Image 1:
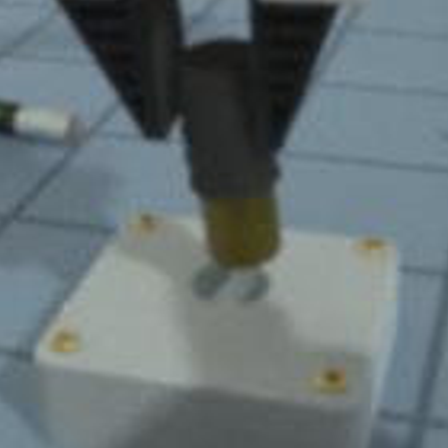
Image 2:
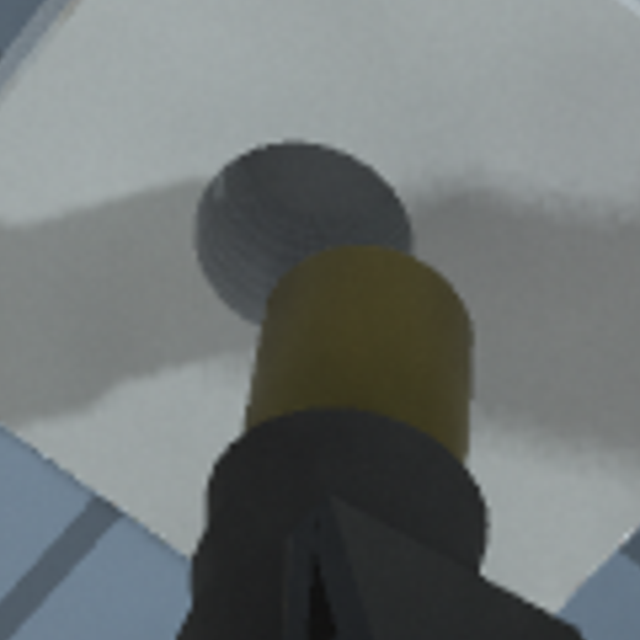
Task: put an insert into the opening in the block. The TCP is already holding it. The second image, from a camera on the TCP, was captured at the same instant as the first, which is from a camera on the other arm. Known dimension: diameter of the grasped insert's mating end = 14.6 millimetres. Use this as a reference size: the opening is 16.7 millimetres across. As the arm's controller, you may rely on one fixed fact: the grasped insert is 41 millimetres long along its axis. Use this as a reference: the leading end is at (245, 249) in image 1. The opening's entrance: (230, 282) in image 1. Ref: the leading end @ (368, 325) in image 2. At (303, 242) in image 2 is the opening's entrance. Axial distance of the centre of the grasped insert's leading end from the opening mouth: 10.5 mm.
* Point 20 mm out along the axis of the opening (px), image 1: (229, 192)
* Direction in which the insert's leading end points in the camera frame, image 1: [0.14, 0.89, 0.42]
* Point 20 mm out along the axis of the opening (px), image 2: (262, 421)
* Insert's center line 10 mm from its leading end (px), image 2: (355, 439)
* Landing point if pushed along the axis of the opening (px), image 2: (382, 237)
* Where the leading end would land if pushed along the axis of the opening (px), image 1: (245, 296)
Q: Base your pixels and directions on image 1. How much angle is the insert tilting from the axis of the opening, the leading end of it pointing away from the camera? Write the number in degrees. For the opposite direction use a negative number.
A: 4
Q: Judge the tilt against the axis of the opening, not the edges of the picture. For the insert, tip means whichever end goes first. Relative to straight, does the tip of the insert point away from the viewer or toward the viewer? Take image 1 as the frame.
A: away
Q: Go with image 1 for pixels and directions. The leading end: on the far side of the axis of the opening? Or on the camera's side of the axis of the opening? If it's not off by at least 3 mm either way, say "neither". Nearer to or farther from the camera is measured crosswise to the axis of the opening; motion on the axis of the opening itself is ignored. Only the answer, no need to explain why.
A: Camera's side
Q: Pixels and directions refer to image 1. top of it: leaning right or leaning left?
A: left
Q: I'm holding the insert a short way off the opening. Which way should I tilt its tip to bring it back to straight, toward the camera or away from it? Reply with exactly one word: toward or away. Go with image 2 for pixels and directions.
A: away
